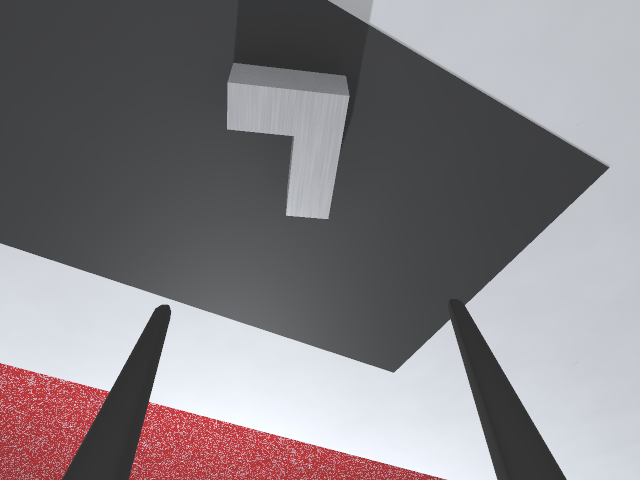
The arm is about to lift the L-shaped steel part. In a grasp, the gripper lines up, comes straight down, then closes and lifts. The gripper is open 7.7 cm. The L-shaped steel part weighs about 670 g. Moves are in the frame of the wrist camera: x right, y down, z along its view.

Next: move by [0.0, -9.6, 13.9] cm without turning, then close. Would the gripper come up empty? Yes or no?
Yes

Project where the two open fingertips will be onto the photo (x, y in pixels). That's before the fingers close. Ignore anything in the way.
[245, 100] and [383, 99]

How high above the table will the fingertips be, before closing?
1.2 cm

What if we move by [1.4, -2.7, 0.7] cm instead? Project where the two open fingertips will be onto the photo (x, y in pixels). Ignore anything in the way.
[225, 212] and [490, 208]
